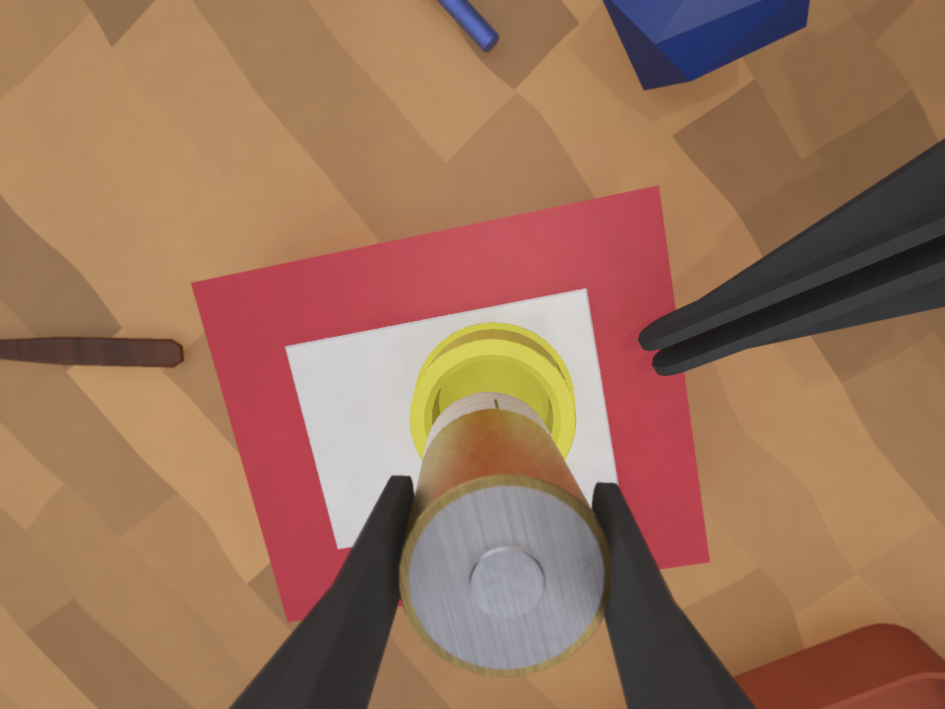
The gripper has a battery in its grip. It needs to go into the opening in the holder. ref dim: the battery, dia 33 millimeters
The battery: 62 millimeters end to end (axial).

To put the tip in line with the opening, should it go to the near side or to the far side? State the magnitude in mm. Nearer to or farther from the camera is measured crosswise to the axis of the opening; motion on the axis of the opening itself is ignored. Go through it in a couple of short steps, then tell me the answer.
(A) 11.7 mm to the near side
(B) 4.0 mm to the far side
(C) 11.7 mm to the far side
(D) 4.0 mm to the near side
Tip at [489, 453], opening at [492, 421]
Gap along the axis ≈ 14.8 mm
Pushed straight in, it lands at [490, 435]
Its miss has a component of 13.3 px to the far side
Scale that way ≈ 3.35 px/mm
Offset = 13.3 / 3.35 = 4.0 mm
=> D
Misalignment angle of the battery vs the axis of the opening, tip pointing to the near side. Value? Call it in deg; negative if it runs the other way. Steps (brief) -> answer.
Tip at [489, 453]
50 mm back along its center line: [501, 545]
If it were straight, that would be at [479, 558]
The difference has a component of 14.7 px to the near side
At about 5.33 px/mm, that's 14.7 / 5.33 = 2.8 mm
Its tail end leans asin(2.8 / 50) = 3° that way, so its tip points to the far side
=> -3
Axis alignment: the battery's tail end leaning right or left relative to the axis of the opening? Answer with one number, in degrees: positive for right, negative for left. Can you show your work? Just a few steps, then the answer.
Tip at [489, 453]
50 mm back along its center line: [501, 545]
If it were straight, that would be at [479, 558]
The difference has a component of 20.9 px right
At about 5.83 px/mm, that's 20.9 / 5.83 = 3.6 mm
Its tail end leans asin(3.6 / 50) = 4° that way, so its tip points left
=> 4
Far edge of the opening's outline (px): [486, 479]
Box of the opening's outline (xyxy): [431, 361, 553, 479]
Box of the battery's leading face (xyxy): [426, 392, 551, 513]
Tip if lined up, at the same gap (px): [490, 439]
